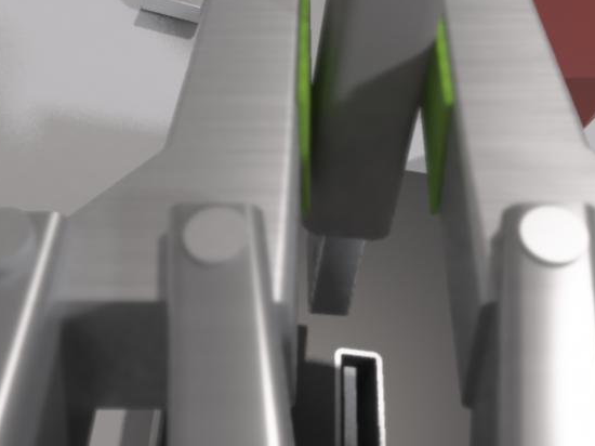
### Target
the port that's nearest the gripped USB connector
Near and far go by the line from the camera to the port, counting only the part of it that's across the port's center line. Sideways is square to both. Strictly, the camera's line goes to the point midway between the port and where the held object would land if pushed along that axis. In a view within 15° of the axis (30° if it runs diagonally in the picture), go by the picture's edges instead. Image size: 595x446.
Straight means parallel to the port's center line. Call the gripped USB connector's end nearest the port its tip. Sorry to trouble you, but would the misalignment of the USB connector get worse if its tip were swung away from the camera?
No

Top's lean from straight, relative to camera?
10° away from the camera.

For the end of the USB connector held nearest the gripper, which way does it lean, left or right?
left

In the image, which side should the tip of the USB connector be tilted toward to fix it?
Left

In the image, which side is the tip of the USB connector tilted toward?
Right

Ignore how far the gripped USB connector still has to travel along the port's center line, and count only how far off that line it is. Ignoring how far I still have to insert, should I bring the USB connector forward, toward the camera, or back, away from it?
I should bring it forward.

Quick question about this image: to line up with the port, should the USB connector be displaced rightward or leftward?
It should be displaced rightward.

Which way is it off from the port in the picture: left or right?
Left
